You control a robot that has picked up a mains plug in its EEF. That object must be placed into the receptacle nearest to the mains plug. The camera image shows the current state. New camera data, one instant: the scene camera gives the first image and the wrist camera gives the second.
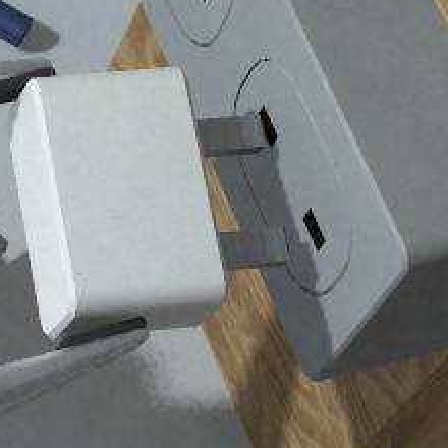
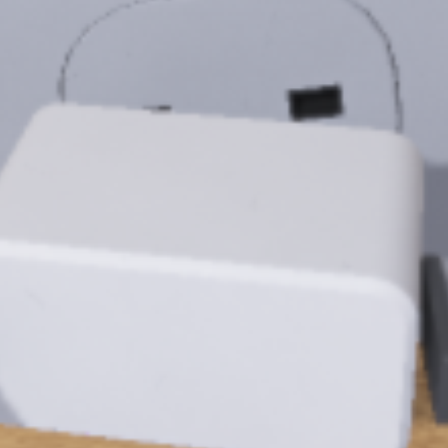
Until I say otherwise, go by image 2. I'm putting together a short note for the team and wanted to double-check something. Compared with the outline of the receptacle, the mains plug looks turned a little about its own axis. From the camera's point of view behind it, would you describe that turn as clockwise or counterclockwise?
Clockwise

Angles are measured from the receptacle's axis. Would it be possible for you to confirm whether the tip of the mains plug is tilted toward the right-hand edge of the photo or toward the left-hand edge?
It is tilted toward the right-hand edge.

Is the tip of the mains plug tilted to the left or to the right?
The tip is tilted to the right.

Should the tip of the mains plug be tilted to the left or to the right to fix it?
The tip should be tilted to the left.

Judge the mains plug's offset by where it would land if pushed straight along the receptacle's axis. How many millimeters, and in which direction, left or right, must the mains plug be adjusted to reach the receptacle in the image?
1.4 mm, left

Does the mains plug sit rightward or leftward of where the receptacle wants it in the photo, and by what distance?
Rightward, 1.4 mm

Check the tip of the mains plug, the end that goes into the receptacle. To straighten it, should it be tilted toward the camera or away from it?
Away from it

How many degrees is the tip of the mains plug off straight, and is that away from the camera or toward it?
2°, toward the camera

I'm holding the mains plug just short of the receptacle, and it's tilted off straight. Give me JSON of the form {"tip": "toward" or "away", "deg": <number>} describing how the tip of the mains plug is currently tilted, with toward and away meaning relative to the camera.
{"tip": "toward", "deg": 2}
